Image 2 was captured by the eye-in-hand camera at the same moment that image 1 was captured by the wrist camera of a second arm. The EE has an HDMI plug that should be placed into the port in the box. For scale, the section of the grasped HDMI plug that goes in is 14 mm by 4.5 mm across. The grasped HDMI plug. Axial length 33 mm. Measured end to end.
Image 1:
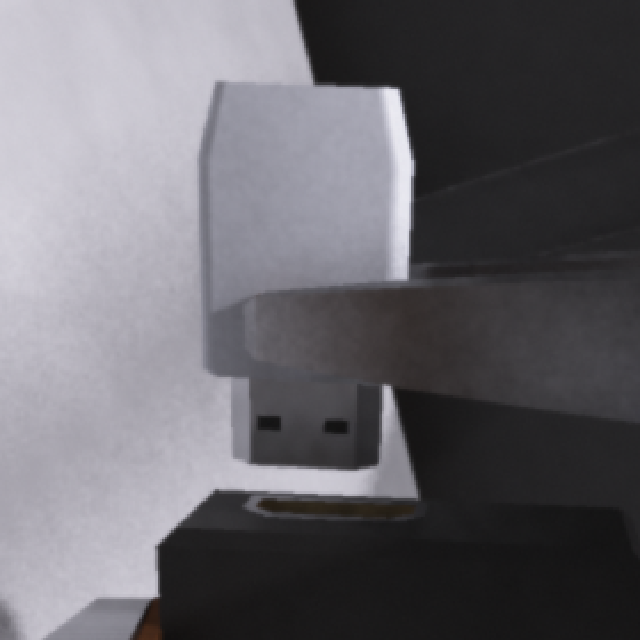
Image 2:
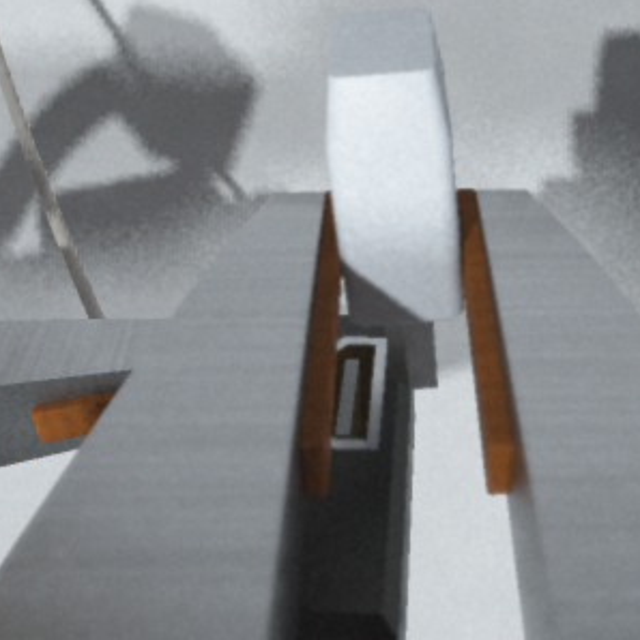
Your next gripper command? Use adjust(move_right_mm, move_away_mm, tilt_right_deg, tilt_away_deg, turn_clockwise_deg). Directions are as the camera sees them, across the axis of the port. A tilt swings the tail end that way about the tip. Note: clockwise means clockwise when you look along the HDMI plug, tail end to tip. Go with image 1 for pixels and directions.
adjust(2.6, -6.9, -1, 5, 3)
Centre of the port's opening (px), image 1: (334, 509)
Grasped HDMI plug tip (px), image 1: (305, 461)
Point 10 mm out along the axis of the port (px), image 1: (334, 399)
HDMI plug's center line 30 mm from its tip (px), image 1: (308, 125)
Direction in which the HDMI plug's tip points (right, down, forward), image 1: [-0.04, 0.92, 0.38]
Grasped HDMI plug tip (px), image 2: (412, 344)
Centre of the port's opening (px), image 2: (347, 389)
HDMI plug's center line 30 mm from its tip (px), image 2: (385, 73)
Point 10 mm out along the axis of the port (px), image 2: (344, 305)
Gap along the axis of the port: 2.8 mm
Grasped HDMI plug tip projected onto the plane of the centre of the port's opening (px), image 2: (413, 366)
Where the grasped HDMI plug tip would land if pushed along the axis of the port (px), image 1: (305, 489)
